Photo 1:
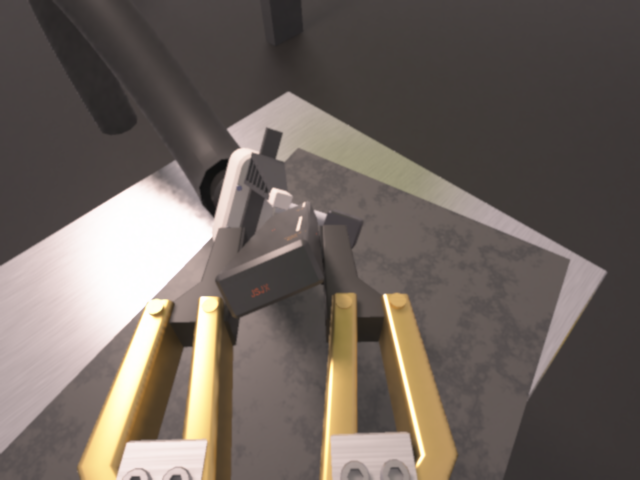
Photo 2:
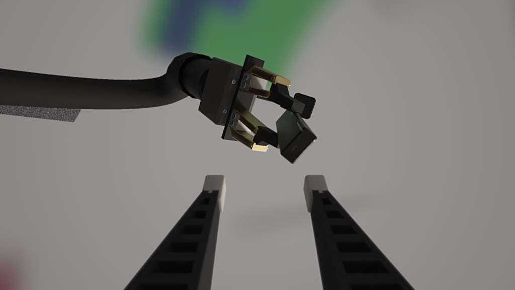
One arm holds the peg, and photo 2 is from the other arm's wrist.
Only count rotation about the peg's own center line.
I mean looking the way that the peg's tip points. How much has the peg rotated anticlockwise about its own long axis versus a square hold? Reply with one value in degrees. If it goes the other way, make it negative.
22
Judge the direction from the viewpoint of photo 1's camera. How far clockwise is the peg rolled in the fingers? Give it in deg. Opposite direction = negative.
-22
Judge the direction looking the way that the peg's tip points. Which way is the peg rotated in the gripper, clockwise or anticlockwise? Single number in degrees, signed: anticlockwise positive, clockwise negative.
22
